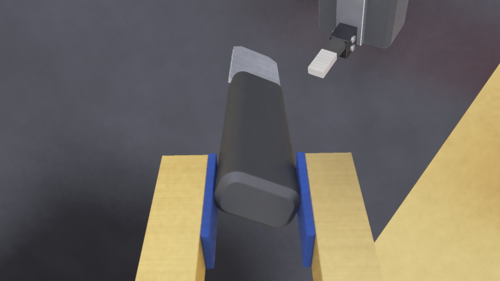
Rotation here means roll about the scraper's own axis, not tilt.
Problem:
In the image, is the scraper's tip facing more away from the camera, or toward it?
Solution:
Away

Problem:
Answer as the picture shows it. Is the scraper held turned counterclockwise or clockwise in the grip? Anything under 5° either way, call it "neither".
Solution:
Clockwise

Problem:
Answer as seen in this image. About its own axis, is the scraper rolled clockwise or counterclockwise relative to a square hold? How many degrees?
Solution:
23° clockwise

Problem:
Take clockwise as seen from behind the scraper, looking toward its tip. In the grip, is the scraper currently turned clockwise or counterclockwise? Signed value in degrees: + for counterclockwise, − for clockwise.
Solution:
-23

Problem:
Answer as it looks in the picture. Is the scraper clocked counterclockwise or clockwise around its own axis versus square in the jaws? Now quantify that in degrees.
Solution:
23° clockwise
